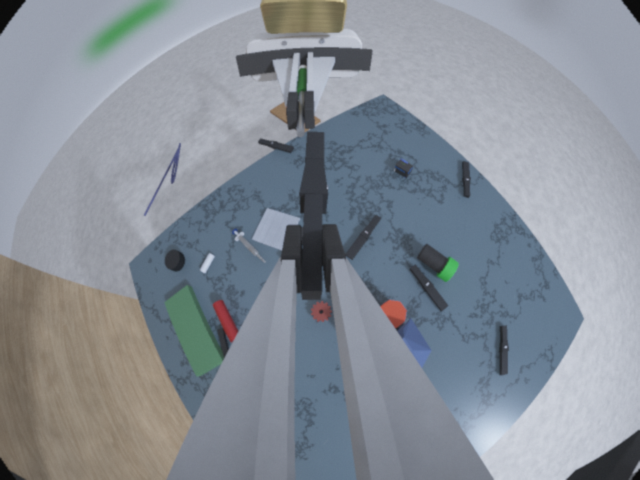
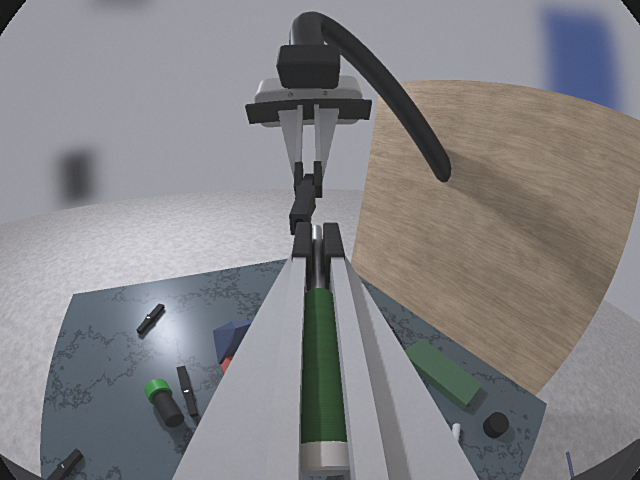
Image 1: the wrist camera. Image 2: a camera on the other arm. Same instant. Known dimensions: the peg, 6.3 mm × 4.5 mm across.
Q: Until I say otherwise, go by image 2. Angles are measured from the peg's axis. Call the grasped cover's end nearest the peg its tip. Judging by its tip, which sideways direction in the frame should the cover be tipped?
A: Right
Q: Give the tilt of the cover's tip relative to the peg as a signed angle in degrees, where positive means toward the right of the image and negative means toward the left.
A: -2°
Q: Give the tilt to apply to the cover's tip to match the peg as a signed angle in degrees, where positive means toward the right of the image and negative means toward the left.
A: +2°
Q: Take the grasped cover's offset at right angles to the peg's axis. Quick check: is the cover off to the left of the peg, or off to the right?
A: It's off to the left.
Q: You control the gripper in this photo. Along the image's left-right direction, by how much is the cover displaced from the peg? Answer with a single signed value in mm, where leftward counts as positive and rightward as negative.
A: +8 mm
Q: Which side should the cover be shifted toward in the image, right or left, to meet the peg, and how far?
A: Right, 8 mm
